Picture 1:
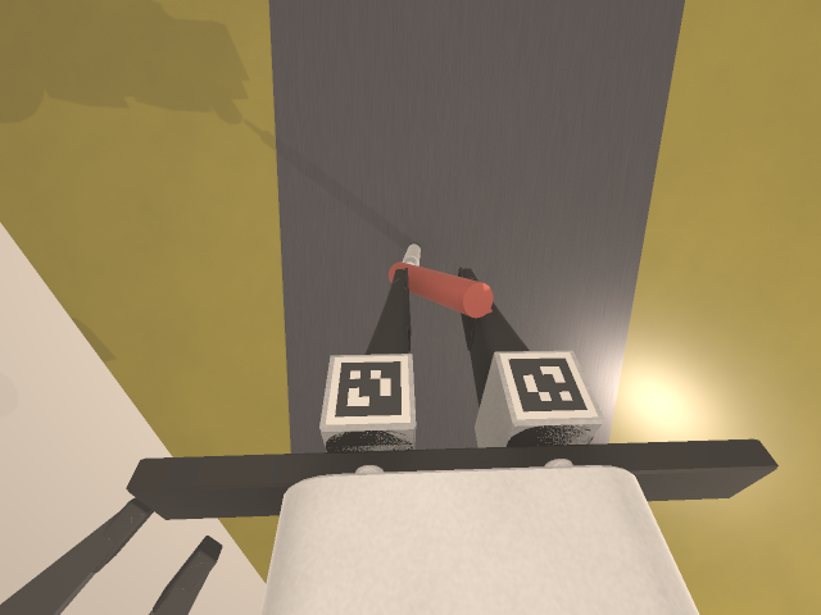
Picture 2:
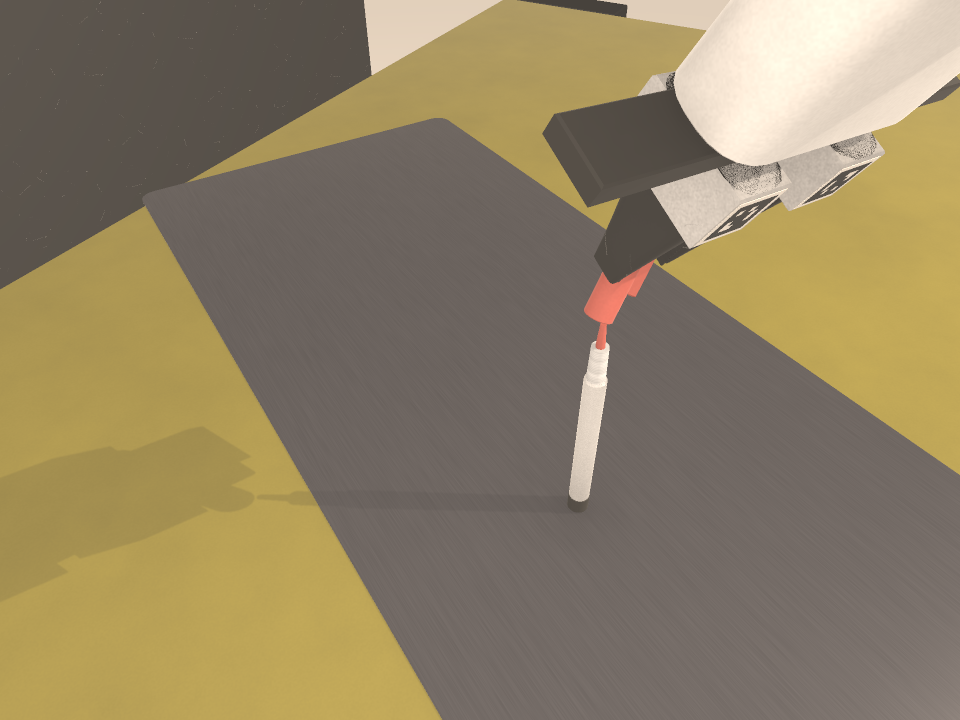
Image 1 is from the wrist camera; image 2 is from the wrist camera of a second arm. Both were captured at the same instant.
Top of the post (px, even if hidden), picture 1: [408, 272]
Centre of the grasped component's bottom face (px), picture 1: [399, 274]
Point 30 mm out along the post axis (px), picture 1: [404, 288]
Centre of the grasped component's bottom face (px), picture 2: [597, 316]
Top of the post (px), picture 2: [603, 323]
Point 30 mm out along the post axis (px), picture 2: [616, 236]
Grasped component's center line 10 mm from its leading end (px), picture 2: [613, 286]
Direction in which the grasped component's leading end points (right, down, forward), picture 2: [-0.38, 0.84, 0.38]
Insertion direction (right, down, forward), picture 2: [-0.01, 0.74, 0.67]
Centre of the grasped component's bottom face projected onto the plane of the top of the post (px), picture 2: [596, 327]
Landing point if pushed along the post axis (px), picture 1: [400, 272]

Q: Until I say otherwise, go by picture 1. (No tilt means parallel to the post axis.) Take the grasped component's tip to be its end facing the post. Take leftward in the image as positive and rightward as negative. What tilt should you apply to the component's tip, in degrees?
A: -28°

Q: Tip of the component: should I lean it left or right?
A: Right.

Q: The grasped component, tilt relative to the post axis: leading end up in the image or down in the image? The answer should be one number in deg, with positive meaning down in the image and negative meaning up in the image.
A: 1
